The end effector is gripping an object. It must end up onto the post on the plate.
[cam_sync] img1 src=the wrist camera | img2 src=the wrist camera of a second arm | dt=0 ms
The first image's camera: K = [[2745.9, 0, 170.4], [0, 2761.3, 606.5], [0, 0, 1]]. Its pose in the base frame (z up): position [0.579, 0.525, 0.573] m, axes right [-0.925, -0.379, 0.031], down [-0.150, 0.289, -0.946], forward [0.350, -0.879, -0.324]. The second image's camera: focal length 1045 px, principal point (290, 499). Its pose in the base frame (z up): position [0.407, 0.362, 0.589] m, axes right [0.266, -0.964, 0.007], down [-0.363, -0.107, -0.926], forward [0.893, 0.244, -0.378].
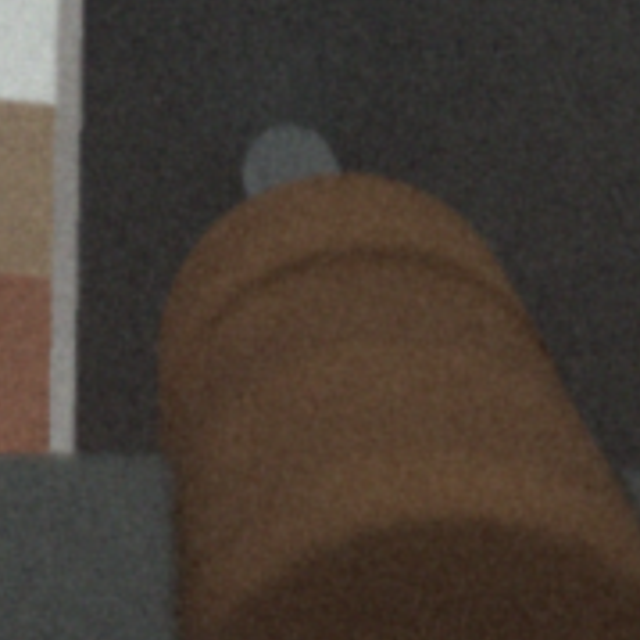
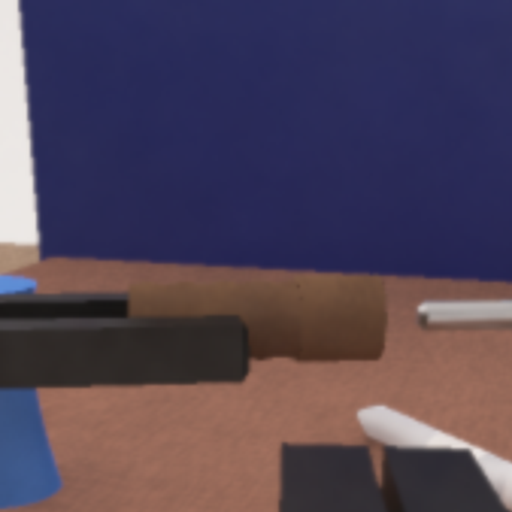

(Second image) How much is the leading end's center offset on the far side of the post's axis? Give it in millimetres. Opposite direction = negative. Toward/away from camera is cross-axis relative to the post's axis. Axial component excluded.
0.0

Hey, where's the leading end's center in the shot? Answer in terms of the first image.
(338, 353)

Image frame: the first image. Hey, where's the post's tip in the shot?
(328, 314)

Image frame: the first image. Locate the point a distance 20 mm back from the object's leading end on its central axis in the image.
(369, 468)

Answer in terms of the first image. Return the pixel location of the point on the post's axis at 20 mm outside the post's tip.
(355, 415)

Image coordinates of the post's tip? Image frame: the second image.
(417, 317)

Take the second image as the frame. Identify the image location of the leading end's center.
(378, 317)

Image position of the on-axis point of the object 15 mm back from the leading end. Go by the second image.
(306, 319)

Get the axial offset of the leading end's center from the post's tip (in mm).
8.3 mm

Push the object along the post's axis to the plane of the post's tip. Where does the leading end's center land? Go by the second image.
(417, 317)

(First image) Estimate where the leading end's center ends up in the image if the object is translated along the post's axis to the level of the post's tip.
(328, 314)
